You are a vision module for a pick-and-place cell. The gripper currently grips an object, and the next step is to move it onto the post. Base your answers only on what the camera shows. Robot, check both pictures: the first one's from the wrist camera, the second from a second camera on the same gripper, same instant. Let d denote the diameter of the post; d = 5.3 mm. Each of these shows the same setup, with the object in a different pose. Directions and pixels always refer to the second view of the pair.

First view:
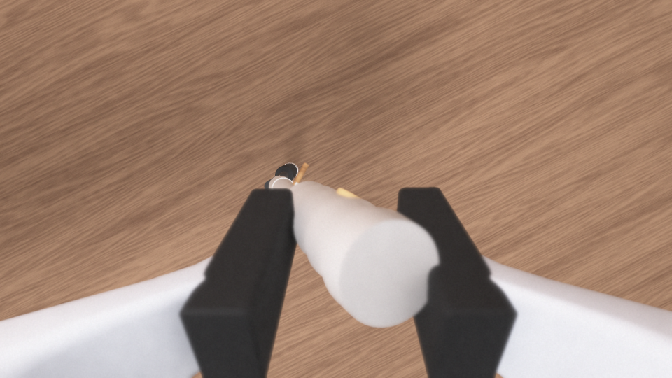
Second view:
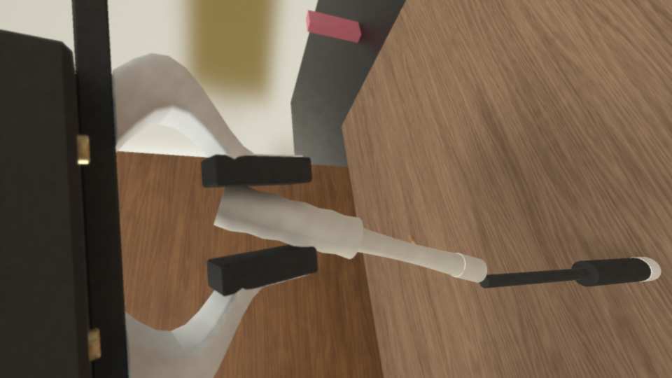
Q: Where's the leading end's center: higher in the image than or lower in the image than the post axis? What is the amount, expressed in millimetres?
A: Higher, 4 mm

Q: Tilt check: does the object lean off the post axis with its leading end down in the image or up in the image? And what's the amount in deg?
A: Down, 14°

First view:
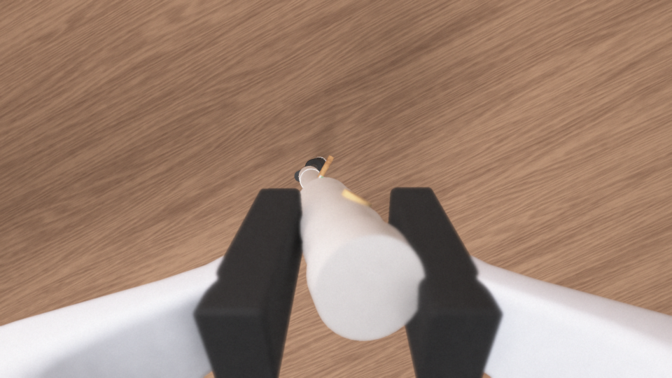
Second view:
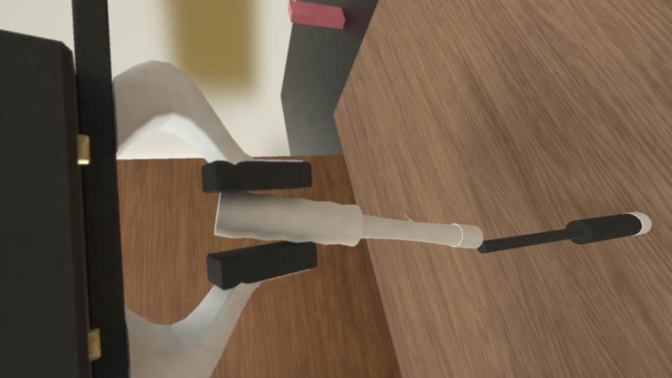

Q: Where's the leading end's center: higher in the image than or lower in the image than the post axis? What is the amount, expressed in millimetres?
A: Higher, 5 mm

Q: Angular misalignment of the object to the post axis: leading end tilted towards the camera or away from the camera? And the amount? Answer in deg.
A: Away, 5°

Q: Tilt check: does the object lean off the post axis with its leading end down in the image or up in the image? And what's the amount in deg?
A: Down, 10°

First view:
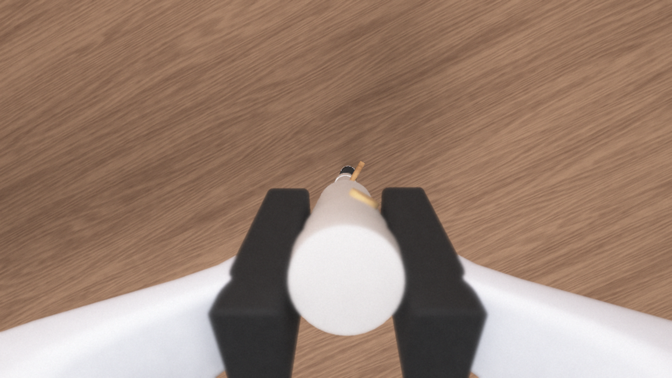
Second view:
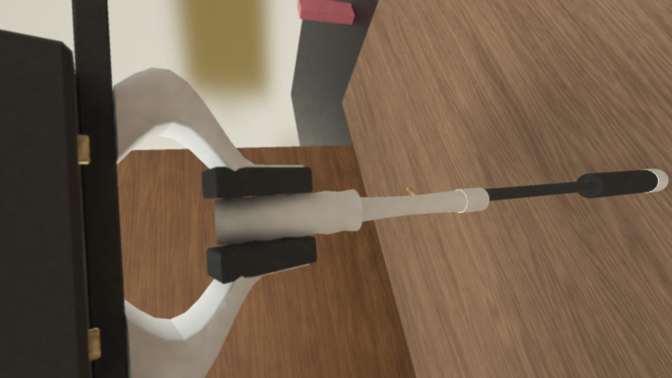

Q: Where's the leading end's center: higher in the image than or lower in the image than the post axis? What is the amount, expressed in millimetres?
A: Lower, 1 mm

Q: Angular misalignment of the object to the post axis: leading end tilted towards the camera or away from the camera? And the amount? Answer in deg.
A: Away, 2°

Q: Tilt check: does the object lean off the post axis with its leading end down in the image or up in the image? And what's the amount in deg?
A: 0°

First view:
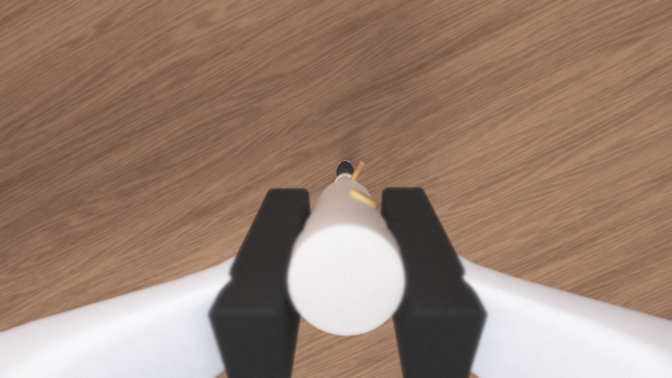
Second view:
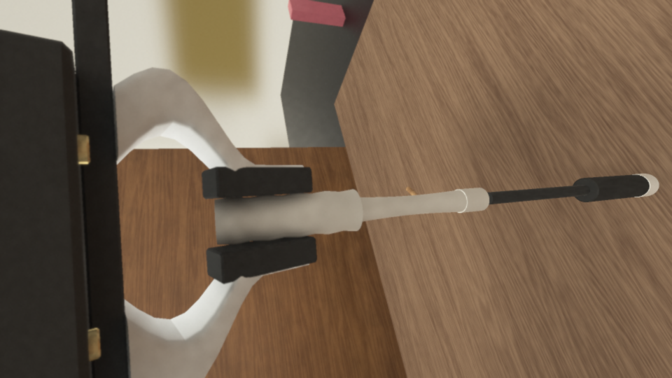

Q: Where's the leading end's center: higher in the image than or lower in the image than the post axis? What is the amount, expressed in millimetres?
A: 0 mm

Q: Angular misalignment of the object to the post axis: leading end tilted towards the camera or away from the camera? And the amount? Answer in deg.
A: 0°

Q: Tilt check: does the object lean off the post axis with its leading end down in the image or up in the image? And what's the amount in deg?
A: 0°

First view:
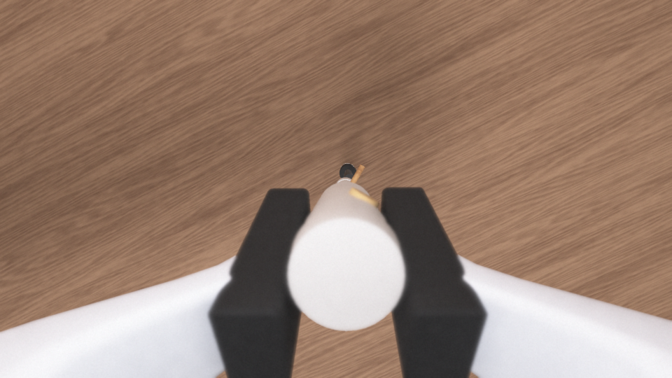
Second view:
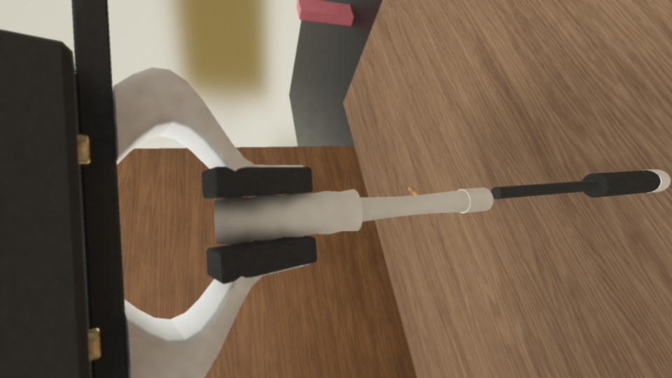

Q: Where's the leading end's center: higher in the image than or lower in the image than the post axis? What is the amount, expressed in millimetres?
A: Lower, 2 mm

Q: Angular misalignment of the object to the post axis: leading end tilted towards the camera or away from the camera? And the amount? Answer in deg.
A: 0°

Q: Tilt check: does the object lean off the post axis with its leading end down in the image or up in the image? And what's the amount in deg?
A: 0°
